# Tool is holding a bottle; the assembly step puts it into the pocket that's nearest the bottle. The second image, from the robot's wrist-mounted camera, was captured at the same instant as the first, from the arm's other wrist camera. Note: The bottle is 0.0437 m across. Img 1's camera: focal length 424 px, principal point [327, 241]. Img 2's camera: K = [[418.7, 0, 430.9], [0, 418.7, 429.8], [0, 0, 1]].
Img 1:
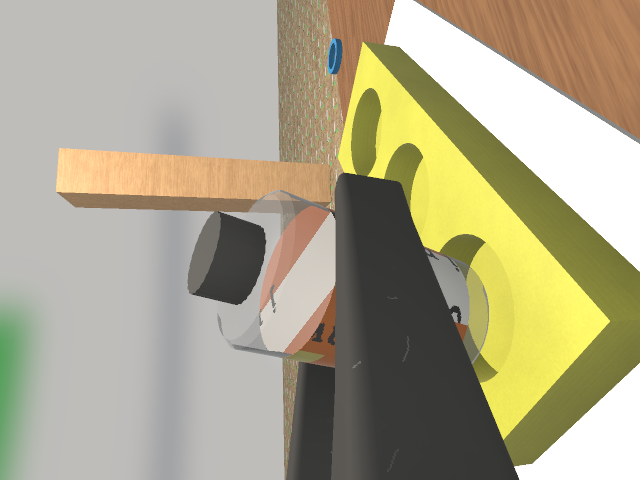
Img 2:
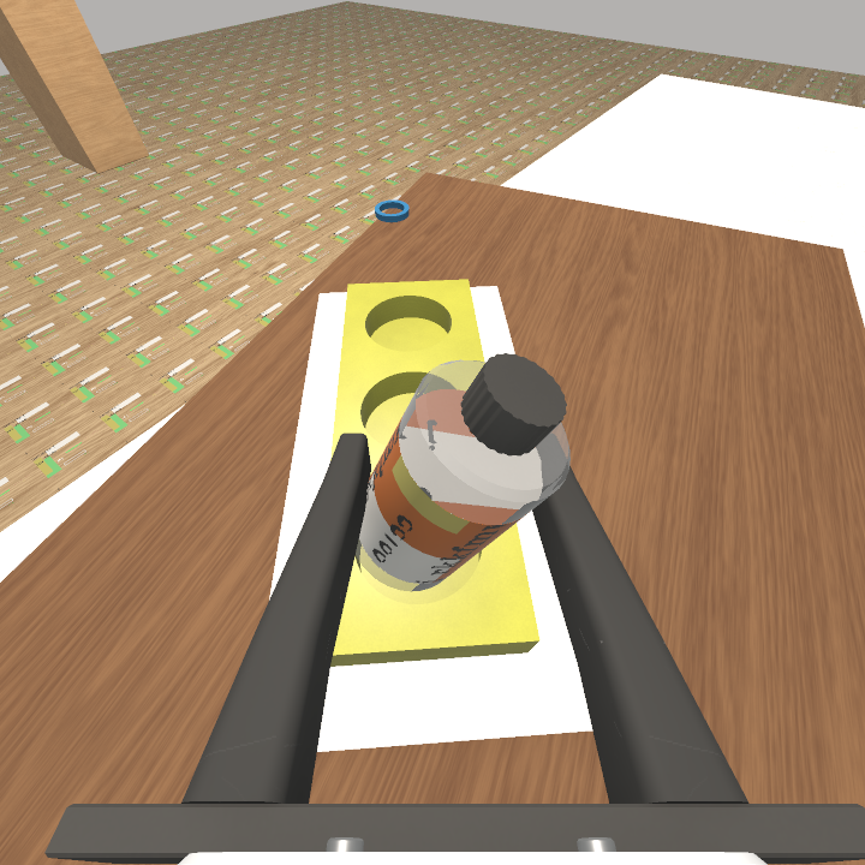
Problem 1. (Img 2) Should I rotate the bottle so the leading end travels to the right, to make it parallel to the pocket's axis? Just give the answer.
Yes
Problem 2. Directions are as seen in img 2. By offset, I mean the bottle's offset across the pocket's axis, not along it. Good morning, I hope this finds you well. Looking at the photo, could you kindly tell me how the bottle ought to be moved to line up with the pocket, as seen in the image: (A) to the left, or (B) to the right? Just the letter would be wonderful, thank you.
B
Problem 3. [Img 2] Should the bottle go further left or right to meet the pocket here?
right
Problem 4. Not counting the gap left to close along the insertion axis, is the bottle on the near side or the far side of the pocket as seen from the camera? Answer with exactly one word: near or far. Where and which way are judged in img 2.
near
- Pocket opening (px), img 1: [464, 306]
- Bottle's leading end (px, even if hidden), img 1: [439, 320]
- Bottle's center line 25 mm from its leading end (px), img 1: [384, 304]
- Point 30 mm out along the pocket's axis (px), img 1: [384, 309]
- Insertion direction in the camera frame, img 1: [0.96, 0.01, 0.26]
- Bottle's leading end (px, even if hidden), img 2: [405, 533]
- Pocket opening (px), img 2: [418, 537]
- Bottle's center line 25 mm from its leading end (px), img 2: [430, 503]
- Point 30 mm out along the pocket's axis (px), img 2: [415, 502]
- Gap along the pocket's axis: 8.8 mm
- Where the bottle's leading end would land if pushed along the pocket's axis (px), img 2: [407, 542]
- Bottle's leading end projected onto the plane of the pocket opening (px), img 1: [461, 319]
